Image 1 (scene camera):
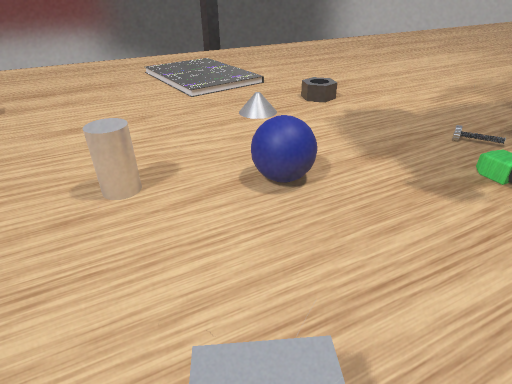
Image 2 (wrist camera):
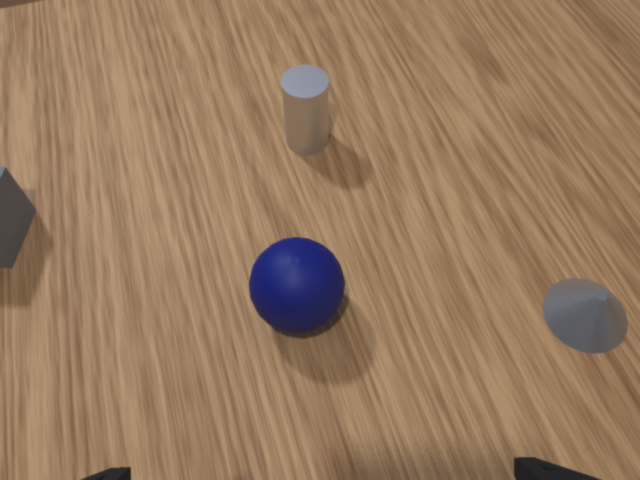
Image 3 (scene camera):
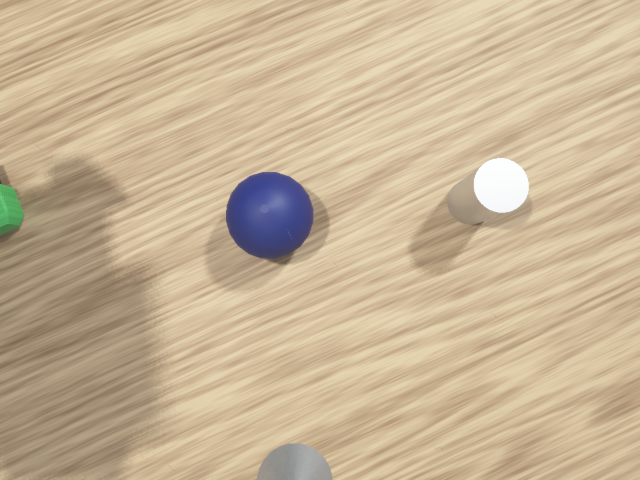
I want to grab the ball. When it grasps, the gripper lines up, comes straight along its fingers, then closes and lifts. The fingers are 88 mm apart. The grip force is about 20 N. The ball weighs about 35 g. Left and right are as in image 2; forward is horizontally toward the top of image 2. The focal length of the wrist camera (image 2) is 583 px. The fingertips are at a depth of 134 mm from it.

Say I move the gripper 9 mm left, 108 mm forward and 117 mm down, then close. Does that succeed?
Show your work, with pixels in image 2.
Open fingertips: (215, 291) and (392, 287)
Their height above the table: 26 mm
Way in: clear.
The fingers overlap it by 20 mm from their tips.
Width at the pads: 46 mm
Once gripped, the pads press on it about 15° from head-on.
Weight: about 35 g
Center of mass: (297, 285)
The pads can hold that.
Answer: Yes.

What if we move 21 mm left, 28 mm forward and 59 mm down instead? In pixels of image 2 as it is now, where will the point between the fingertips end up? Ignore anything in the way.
(260, 418)

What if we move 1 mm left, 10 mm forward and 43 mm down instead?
(318, 463)

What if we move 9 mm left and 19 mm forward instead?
(285, 392)
